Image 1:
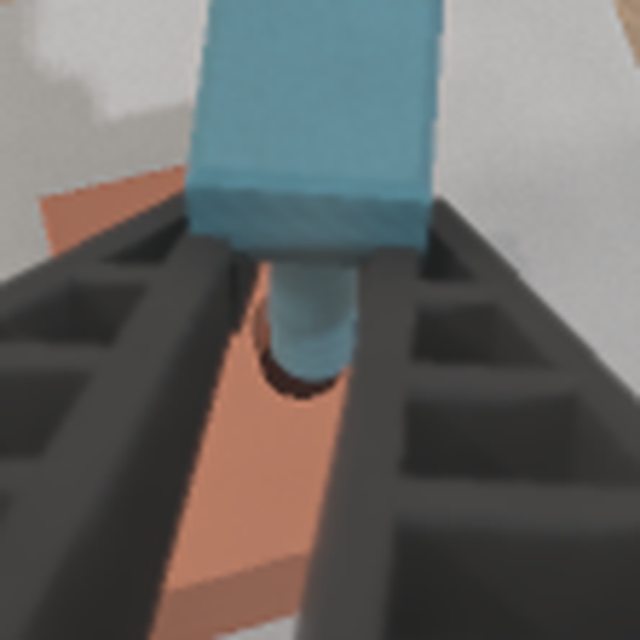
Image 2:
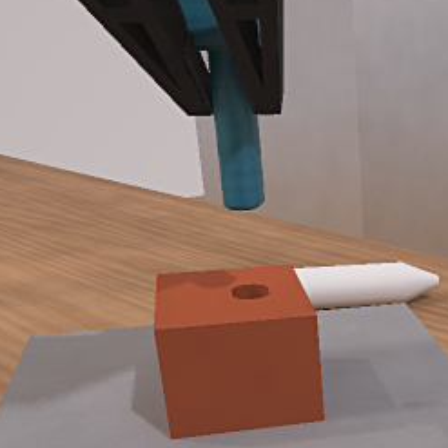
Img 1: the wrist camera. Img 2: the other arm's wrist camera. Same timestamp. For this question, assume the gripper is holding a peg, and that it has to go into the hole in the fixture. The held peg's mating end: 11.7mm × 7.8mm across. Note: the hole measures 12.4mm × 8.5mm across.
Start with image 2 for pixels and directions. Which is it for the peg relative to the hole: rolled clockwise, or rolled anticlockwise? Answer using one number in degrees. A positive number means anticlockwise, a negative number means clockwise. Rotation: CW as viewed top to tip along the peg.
-19.6
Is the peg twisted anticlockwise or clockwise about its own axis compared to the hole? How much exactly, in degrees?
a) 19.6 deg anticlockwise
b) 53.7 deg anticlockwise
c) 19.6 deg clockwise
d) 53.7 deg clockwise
c
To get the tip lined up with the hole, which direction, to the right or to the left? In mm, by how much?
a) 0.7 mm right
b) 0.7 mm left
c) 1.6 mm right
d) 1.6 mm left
b
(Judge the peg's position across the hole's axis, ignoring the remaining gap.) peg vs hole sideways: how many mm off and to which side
0.7 mm, right
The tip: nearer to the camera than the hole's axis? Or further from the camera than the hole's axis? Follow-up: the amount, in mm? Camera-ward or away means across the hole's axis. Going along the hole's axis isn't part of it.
nearer, 6.1 mm
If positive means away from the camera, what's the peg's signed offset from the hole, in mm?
-6.1 mm
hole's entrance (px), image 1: (298, 341)
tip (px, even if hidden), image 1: (316, 320)
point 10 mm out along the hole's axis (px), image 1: (297, 305)
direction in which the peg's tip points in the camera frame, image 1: [-0.13, 0.47, 0.87]
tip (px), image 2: (244, 206)
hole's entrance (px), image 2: (250, 291)
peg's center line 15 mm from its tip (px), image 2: (237, 133)
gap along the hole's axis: 20.9 mm
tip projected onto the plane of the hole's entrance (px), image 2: (254, 298)
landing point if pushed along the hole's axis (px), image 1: (317, 396)
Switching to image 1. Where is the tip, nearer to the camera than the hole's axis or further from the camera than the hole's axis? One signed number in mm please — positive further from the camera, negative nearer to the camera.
-5.9
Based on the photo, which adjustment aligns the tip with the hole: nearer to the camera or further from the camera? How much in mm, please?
further, 5.9 mm
